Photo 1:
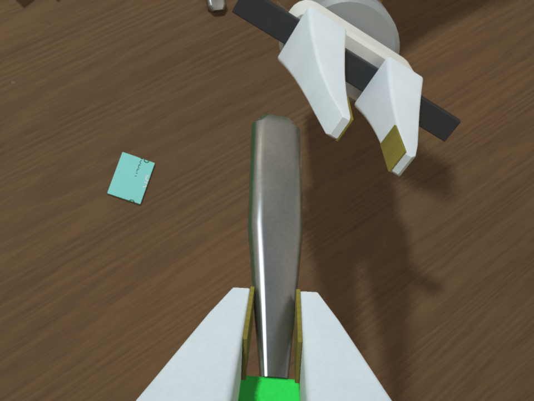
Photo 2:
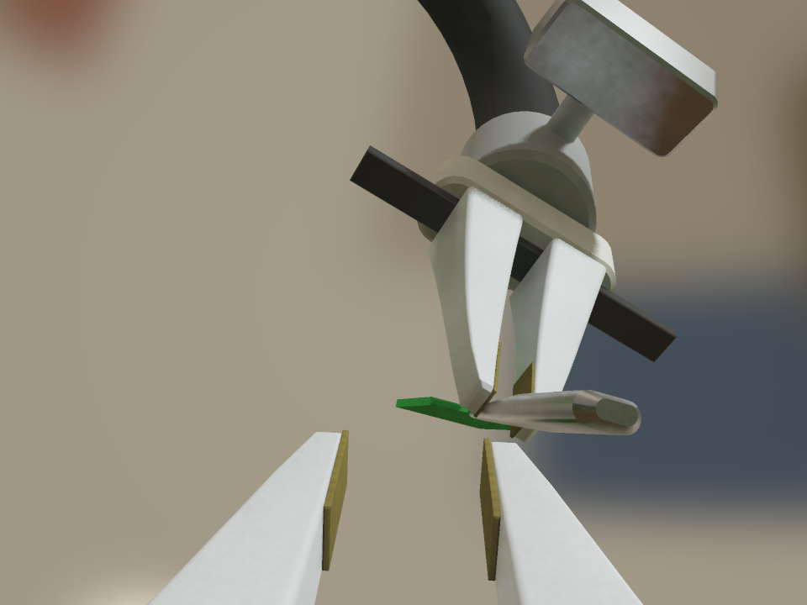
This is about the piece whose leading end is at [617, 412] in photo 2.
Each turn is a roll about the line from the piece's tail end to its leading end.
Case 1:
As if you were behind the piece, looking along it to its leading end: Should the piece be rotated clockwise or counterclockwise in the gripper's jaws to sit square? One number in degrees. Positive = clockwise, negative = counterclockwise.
-15
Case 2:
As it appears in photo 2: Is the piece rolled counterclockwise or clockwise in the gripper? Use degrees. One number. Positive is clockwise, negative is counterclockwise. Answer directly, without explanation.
-15
